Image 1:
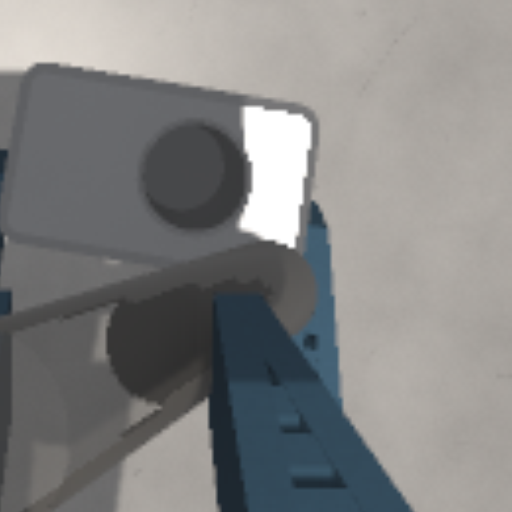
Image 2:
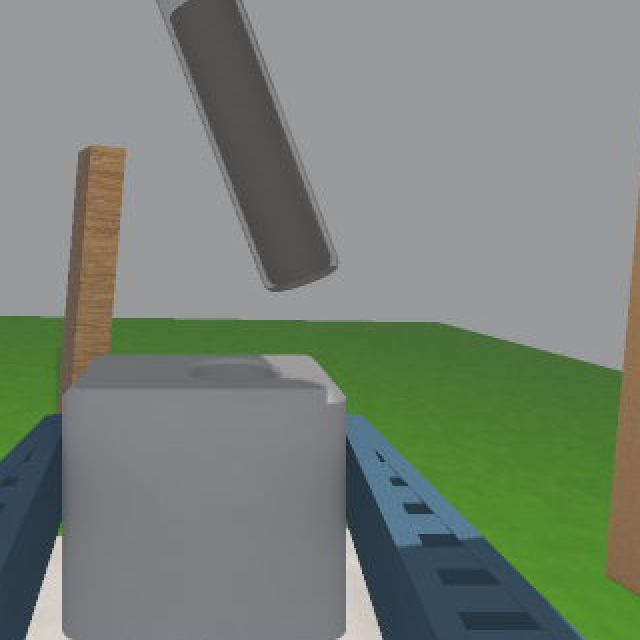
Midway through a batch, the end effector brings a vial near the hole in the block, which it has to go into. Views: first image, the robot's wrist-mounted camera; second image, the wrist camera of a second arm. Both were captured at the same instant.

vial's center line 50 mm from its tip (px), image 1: (139, 353)
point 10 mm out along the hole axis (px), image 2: (232, 312)
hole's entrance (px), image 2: (232, 369)
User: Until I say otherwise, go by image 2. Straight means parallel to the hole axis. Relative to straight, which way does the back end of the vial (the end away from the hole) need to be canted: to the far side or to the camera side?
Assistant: Far side
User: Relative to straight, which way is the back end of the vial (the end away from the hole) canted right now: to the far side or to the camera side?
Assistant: Camera side
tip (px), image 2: (303, 278)
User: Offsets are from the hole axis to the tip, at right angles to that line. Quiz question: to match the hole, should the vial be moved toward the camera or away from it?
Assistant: Away from it
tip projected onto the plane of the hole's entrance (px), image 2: (303, 388)
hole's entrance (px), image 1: (195, 177)
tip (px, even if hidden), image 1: (270, 289)
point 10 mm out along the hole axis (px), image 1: (200, 181)
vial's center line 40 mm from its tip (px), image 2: (211, 35)
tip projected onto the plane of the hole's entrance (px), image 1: (254, 270)
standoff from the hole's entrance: 16.9 mm
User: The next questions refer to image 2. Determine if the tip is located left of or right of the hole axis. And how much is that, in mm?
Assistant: right, 11.5 mm
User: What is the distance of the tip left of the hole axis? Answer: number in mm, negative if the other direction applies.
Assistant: -11.5
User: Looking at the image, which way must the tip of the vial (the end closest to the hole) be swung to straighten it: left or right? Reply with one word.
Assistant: left
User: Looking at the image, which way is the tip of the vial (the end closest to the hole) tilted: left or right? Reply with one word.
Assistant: right
